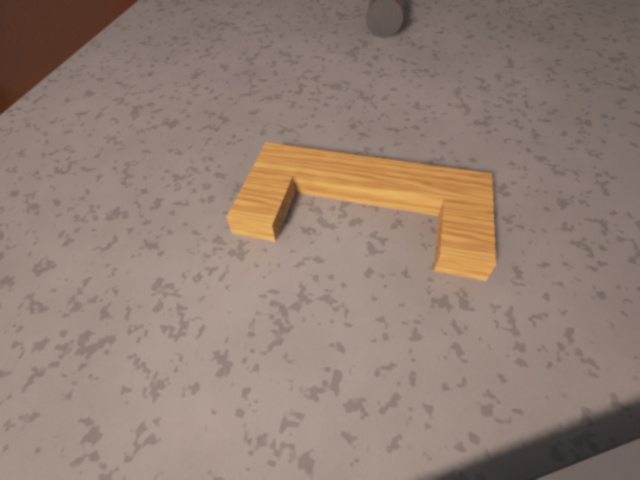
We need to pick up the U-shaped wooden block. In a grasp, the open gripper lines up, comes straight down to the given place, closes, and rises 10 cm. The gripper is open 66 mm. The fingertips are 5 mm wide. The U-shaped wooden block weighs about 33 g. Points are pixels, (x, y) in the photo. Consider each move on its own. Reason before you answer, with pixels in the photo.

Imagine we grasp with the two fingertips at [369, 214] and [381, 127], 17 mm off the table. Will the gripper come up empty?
Way in: clear.
Between the pads: nothing. They close 4 mm short of it.
Answer: Yes.

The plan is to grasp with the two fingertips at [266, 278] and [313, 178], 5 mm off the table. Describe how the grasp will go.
Way in: a finger hits the U-shaped wooden block at [312, 163].
Answer: A finger hits the U-shaped wooden block on the way in.

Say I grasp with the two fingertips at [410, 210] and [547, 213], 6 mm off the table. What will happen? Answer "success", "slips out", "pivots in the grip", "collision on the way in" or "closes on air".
Way in: clear.
The fingers overlap it by 7 mm from their tips.
Width at the pads: 23 mm
Once gripped, the pads press on it about 10° from head-on.
Weight: about 33 g
Center of mass: [365, 194], 49 mm horizontally from the middle of where it's gripped
The pads can hold that.
Answer: success

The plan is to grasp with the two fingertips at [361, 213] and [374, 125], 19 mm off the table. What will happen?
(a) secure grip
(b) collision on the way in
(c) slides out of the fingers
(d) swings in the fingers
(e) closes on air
Way in: clear.
Between the pads: nothing. They close 6 mm short of it.
Answer: e

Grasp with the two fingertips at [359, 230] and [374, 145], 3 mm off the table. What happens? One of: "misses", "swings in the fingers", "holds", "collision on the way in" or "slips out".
Way in: clear.
The fingers overlap it by 10 mm from their tips.
Width at the pads: 22 mm
Once gripped, the pads press on it head-on.
Weight: about 33 g
Center of mass: [365, 194], 12 mm horizontally from the middle of where it's gripped
The pads can hold that.
Answer: holds
